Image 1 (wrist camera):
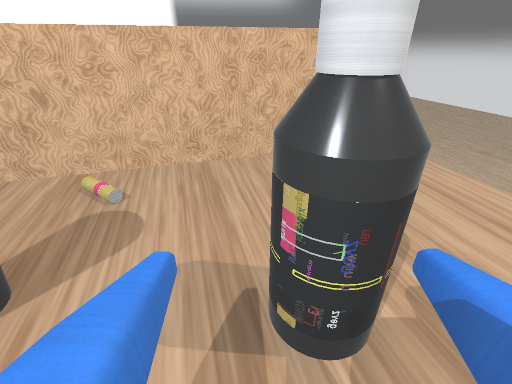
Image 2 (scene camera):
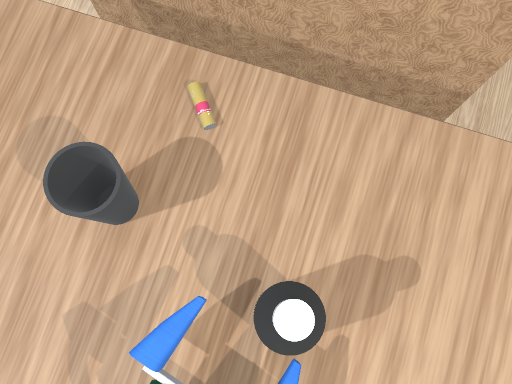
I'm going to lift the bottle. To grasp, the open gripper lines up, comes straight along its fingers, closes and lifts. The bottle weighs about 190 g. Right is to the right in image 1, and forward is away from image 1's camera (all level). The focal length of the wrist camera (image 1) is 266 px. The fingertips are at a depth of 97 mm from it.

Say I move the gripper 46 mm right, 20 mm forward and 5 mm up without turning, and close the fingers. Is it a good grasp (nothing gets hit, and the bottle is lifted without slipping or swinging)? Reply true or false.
false
